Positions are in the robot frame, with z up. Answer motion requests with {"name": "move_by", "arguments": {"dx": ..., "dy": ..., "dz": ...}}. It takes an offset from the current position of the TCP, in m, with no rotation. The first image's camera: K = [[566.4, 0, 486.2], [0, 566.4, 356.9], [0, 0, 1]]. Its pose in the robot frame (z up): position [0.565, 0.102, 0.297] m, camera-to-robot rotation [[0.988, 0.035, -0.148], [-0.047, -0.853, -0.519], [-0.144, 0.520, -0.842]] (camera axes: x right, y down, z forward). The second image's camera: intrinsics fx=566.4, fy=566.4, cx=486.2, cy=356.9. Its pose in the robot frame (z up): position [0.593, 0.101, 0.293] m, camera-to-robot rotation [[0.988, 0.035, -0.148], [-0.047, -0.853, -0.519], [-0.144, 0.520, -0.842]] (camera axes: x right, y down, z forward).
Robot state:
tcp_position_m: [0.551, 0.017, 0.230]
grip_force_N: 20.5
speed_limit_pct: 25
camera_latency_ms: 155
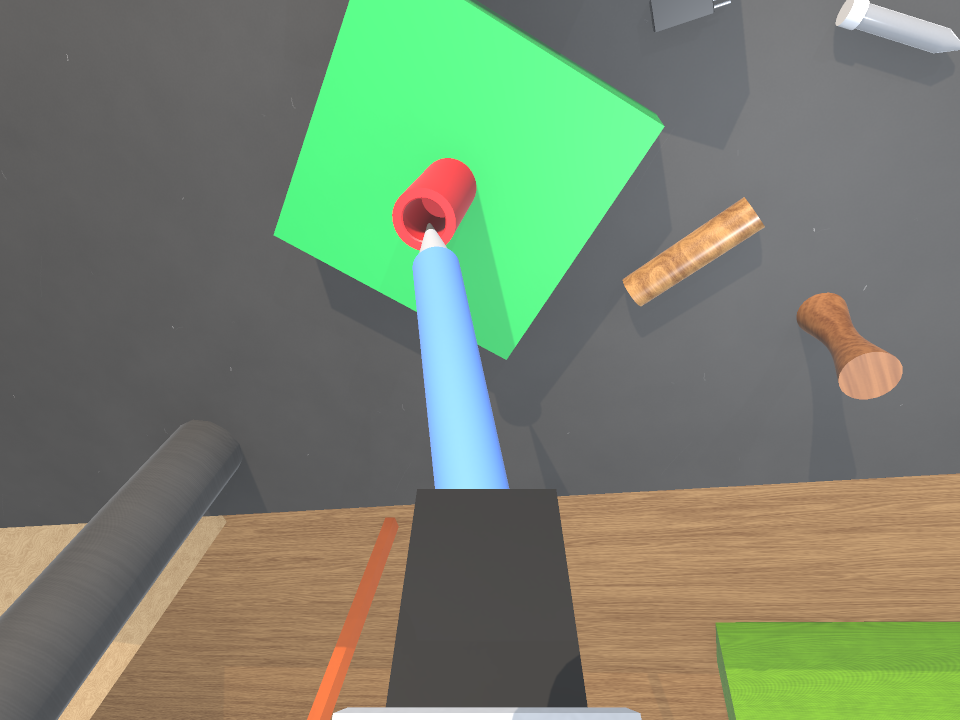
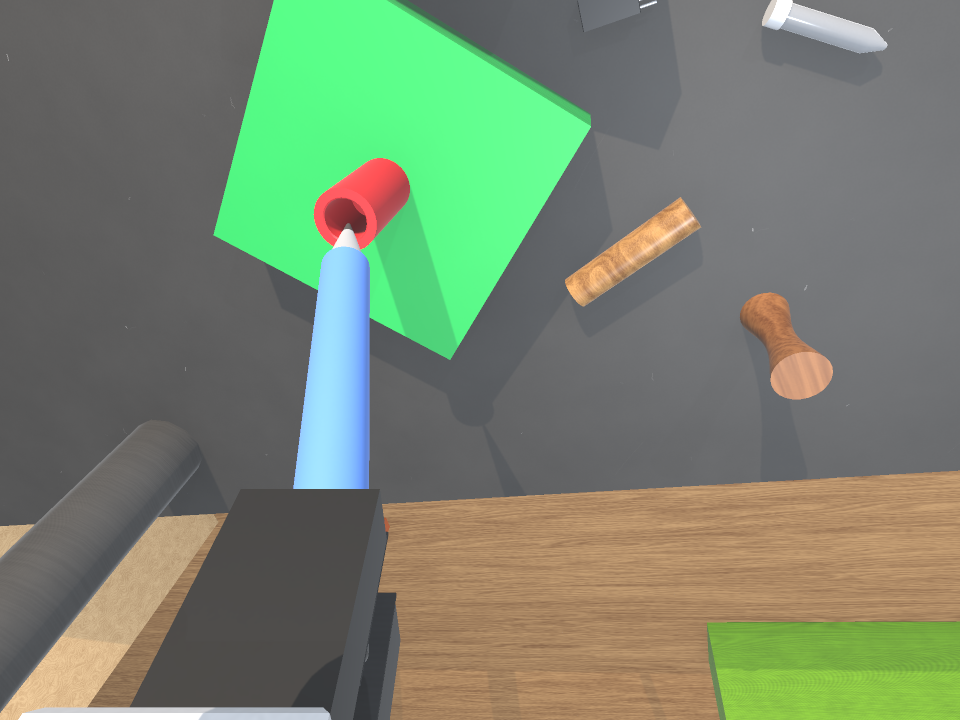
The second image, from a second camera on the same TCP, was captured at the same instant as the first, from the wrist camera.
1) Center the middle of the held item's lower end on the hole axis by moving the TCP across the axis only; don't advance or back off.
{"name": "move_by", "arguments": {"dx": -0.003, "dy": 0.000, "dz": 0.000}}
